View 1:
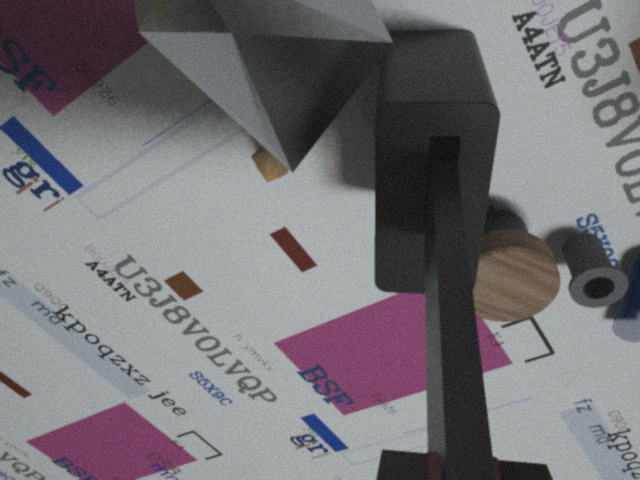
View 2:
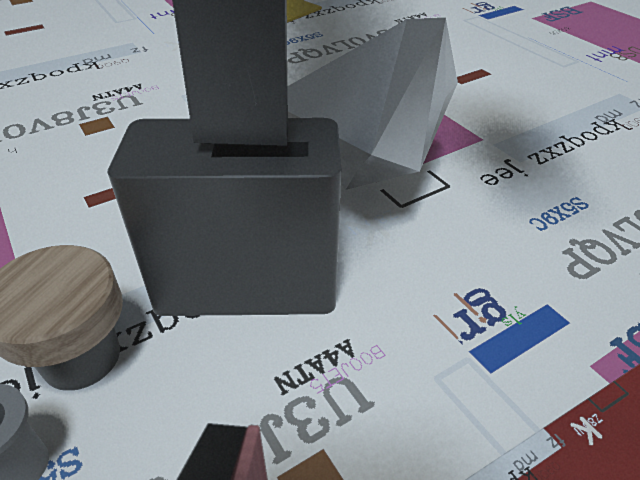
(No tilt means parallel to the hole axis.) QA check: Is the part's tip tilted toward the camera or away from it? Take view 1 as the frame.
The tip is tilted 2° away from the camera.

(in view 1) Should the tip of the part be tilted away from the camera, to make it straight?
No

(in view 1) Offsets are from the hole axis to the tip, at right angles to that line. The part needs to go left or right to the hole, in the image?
Right

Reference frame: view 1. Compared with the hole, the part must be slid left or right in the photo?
Right

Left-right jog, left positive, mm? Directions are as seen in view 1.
-0.9 mm

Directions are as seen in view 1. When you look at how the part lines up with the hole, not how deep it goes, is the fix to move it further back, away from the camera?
No

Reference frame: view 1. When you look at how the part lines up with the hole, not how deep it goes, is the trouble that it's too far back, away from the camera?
Yes

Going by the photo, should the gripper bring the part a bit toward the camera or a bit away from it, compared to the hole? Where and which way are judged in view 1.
A bit toward the camera, 4.8 mm.
